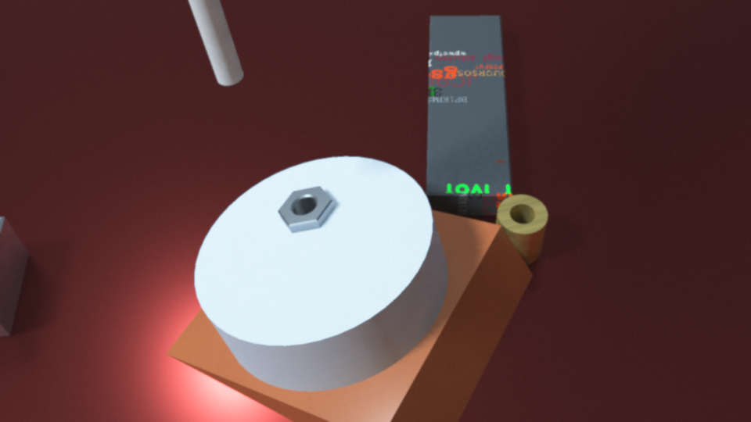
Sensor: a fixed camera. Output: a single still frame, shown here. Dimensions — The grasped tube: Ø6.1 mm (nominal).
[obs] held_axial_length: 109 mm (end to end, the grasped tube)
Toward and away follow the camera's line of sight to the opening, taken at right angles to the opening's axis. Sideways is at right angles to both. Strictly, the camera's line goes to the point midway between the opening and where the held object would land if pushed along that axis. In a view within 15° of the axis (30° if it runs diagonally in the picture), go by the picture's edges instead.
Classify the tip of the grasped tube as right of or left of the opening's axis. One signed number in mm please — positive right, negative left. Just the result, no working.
-3.1
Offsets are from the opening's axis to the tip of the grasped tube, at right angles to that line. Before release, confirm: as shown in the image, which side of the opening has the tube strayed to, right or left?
Left
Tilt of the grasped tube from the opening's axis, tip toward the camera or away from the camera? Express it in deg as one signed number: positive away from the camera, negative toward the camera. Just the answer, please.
+6.0
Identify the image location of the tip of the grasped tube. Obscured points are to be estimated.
[230, 76]
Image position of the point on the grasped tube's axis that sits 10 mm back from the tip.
[218, 41]
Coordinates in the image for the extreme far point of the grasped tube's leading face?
[227, 69]
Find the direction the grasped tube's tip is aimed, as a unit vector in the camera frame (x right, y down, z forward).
[0.13, 0.66, 0.74]
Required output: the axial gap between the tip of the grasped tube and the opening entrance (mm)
44.0 mm
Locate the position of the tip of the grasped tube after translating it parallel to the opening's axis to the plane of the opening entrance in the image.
[293, 208]
